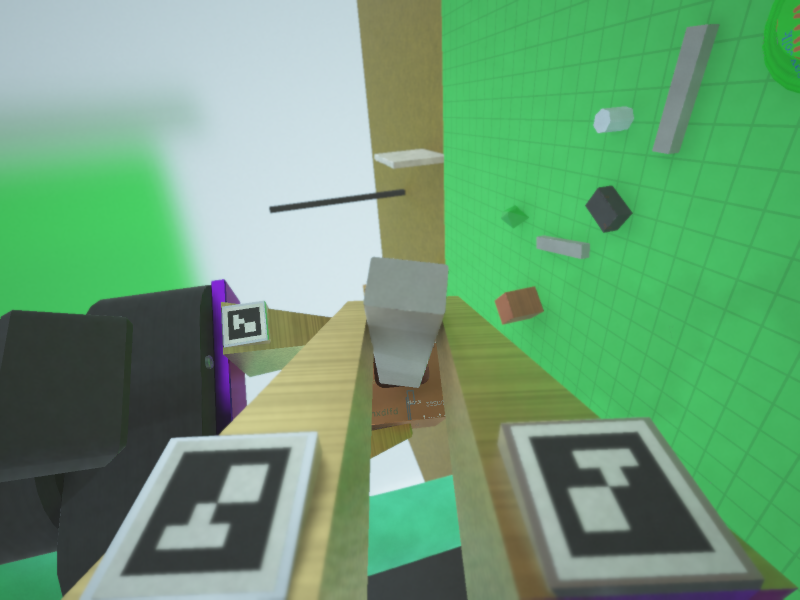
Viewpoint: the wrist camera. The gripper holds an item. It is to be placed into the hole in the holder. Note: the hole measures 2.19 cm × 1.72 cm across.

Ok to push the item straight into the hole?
Not yet. Roll the item 13° counterclockwise, as seen from its back end. Move the item 4.4 mm up in the image. Then guide it straight in.

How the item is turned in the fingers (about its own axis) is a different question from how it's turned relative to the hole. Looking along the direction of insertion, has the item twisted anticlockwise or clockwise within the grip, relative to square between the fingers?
clockwise

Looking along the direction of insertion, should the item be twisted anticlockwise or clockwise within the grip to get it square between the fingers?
anticlockwise
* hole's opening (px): (401, 364)
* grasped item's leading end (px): (401, 372)
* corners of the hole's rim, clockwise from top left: (371, 346), (425, 341), (431, 383), (375, 389)
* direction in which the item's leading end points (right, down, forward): [-0.01, 0.37, 0.93]
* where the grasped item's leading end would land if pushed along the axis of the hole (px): (400, 375)
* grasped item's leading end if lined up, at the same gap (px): (401, 360)
